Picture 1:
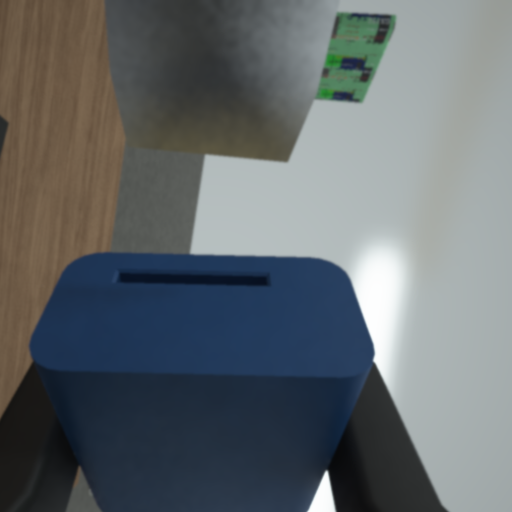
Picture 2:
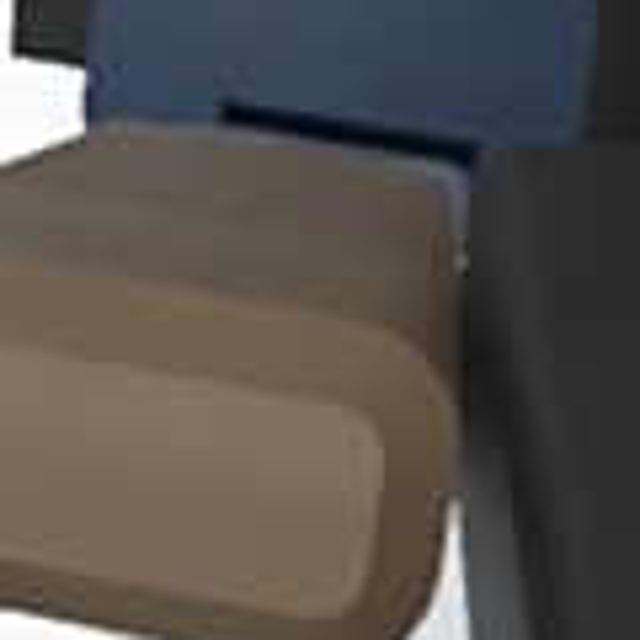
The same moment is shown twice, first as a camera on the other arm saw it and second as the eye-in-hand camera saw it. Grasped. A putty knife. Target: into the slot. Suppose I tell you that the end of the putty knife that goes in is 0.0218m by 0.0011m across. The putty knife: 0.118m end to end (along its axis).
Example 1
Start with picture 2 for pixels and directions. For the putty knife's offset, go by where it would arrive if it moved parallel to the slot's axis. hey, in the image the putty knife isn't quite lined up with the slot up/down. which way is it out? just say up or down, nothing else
up
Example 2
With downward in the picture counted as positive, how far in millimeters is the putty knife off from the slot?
-1.4 mm
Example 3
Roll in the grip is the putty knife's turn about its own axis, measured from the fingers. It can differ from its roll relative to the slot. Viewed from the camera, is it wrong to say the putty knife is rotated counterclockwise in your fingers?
Yes
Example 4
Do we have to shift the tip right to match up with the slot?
yes
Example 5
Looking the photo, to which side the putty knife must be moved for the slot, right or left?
Right
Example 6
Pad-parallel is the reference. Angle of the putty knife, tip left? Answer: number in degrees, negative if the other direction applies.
-7
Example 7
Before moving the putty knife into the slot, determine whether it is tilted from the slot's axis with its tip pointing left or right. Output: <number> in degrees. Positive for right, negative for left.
4
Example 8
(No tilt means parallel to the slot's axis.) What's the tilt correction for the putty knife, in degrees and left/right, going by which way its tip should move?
4° left
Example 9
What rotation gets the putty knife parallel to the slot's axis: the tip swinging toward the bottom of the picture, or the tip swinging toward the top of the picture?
up
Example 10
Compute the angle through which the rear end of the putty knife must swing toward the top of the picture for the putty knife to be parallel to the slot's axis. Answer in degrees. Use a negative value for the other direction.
-2
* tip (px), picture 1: (208, 153)
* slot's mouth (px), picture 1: (192, 277)
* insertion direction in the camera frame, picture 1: [-0.02, 0.75, 0.66]
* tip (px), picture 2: (327, 147)
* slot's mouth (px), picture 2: (350, 137)
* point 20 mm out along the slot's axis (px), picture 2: (355, 164)
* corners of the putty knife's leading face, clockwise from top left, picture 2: (214, 123), (443, 163), (442, 170), (213, 131)
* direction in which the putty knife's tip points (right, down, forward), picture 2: [0.11, 0.09, 0.99]
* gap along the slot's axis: 19.9 mm
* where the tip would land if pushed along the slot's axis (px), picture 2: (324, 121)
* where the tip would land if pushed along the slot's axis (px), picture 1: (208, 281)
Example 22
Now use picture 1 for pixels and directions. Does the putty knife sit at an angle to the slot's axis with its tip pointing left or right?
left
